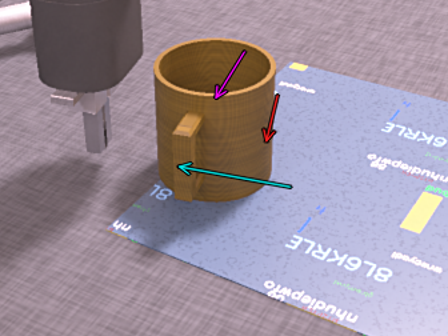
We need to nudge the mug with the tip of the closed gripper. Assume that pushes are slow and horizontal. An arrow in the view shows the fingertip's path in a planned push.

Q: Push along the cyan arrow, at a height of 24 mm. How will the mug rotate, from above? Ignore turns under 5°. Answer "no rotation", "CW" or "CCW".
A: CW

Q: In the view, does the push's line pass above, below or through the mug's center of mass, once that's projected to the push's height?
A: Below it

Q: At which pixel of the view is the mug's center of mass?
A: [212, 131]

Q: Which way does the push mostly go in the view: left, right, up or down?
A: left

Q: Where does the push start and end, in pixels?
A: From [290, 186] to [179, 166]
